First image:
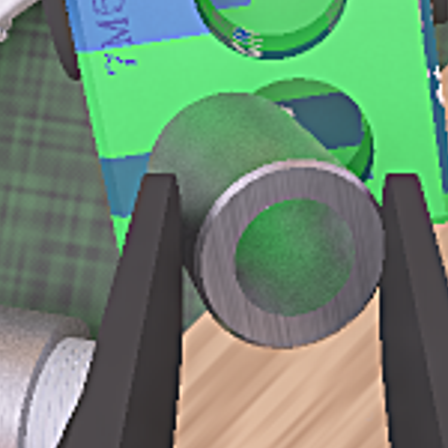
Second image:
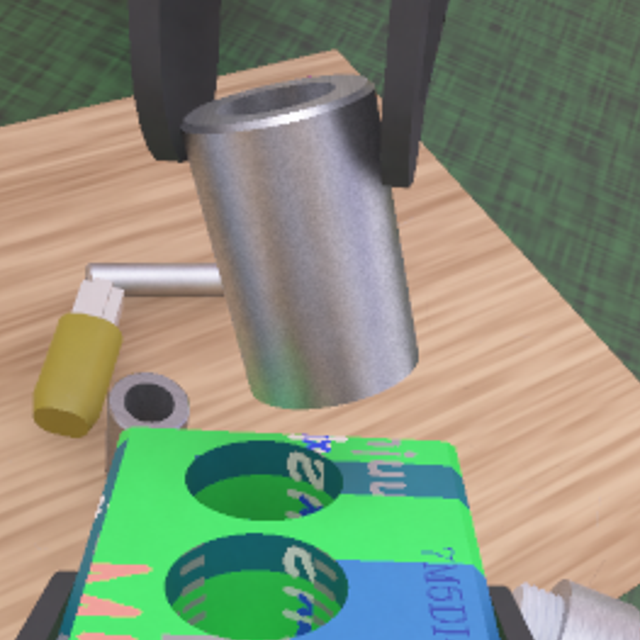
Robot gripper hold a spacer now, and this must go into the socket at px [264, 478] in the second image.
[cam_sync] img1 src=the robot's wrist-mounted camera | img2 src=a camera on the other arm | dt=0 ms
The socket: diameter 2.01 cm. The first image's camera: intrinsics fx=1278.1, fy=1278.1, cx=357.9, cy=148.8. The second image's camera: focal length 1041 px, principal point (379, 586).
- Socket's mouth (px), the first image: (298, 151)
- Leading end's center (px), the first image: (230, 173)
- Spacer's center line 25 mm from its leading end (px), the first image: (284, 243)
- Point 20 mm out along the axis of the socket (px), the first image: (301, 201)
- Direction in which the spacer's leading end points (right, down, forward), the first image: [-0.31, -0.27, 0.91]
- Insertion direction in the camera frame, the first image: [-0.06, -0.29, 0.96]
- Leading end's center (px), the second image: (334, 369)
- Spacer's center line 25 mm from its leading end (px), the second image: (285, 142)
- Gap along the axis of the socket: 17.1 mm
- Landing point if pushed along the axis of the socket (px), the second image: (326, 496)
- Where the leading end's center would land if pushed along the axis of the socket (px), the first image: (235, 133)

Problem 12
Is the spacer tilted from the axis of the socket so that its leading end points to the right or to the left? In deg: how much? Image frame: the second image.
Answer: Right, 15 degrees

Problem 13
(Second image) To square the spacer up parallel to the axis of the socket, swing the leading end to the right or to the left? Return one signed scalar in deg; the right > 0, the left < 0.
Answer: -15

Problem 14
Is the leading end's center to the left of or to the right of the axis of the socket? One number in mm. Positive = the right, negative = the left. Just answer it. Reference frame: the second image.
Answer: 7.9

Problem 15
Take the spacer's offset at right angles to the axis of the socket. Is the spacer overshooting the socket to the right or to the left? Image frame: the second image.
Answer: right

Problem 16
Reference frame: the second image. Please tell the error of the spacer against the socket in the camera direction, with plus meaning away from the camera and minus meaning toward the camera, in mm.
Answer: -3.8 mm

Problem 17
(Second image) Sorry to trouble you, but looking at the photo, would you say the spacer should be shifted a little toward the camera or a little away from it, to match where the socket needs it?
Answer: away

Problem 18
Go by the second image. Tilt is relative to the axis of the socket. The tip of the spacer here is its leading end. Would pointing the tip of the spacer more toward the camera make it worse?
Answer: Yes

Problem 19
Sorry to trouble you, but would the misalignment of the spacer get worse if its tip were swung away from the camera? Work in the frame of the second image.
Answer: No

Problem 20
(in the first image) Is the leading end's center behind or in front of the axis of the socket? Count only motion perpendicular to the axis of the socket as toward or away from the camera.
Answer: In front

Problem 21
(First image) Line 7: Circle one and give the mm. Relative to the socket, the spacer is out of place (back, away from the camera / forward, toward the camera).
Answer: Forward, toward the camera, 2.2 mm
